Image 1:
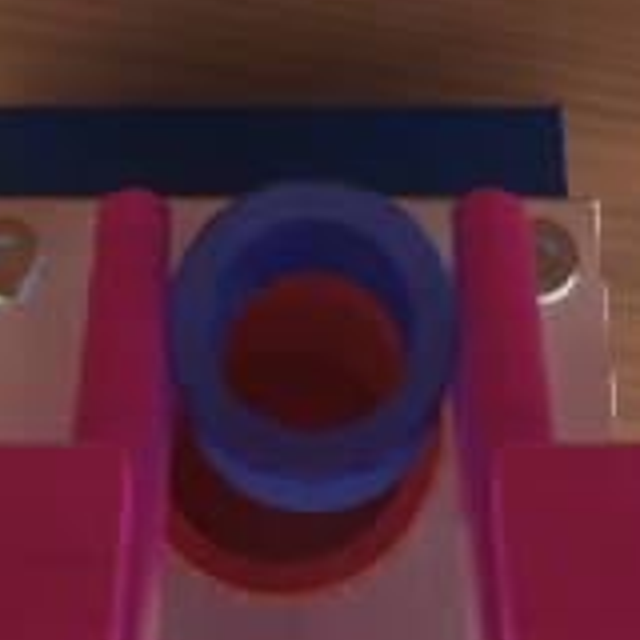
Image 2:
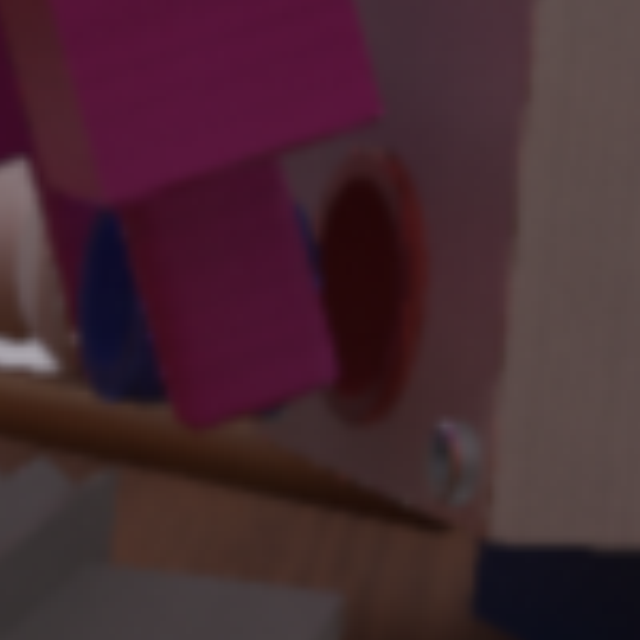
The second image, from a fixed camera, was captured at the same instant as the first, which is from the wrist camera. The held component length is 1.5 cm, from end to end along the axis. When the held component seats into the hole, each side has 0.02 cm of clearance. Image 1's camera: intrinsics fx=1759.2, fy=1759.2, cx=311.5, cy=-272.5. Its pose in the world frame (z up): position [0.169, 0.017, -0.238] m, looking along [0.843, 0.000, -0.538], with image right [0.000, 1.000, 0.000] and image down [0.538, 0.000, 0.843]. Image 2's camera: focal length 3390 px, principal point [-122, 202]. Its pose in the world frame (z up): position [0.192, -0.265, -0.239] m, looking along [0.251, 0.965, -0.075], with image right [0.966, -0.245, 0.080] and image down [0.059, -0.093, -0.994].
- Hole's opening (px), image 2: [354, 286]
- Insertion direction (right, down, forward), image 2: [0.97, 0.06, 0.25]
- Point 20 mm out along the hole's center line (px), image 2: [140, 274]
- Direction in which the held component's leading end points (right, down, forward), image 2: [0.96, 0.09, 0.25]
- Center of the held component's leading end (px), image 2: [275, 306]
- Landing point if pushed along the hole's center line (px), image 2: [342, 309]
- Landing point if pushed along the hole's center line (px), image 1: [311, 386]
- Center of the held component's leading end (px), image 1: [311, 367]
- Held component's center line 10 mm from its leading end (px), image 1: [311, 339]

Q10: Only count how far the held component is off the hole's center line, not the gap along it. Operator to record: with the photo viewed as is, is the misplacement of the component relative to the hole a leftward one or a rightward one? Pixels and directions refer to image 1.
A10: Rightward

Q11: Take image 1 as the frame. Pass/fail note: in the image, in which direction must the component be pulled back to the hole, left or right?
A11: Left
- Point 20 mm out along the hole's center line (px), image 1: [278, 357]

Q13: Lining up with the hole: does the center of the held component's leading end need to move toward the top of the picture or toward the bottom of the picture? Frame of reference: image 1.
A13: Down

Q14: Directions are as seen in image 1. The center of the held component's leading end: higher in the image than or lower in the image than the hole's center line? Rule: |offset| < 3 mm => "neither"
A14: neither
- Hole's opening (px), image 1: [282, 419]
